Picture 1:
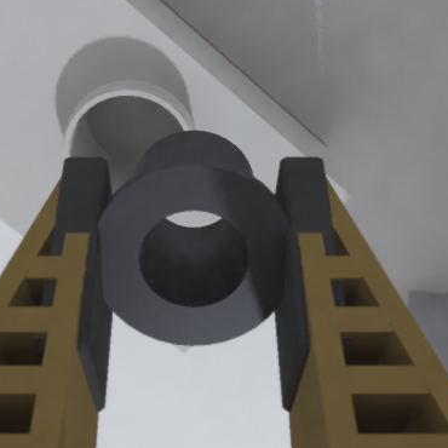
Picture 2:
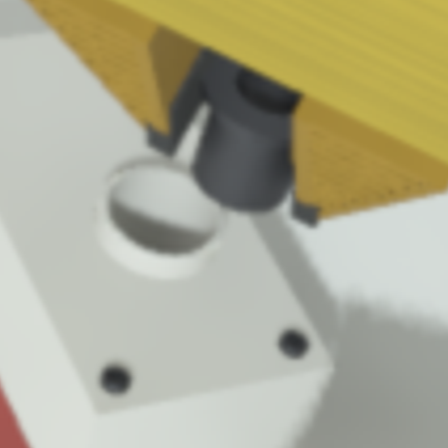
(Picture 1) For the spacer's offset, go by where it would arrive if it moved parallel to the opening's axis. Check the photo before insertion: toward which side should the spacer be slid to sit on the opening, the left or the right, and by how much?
The left, 10.4 mm
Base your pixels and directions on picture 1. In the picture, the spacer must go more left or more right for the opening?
More left
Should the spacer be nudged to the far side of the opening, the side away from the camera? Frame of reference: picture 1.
Yes
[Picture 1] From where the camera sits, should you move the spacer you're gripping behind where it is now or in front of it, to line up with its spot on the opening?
Behind
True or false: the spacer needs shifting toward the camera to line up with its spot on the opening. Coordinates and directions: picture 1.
False
